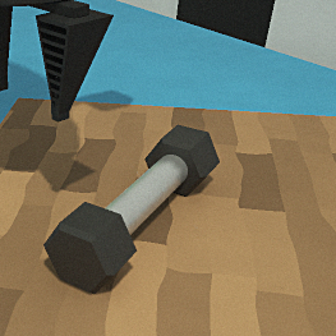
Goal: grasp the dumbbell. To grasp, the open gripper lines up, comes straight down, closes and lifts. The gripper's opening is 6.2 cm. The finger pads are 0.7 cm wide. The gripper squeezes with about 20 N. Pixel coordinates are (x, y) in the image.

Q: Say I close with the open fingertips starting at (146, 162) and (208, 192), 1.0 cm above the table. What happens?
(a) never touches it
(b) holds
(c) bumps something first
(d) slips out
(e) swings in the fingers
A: e
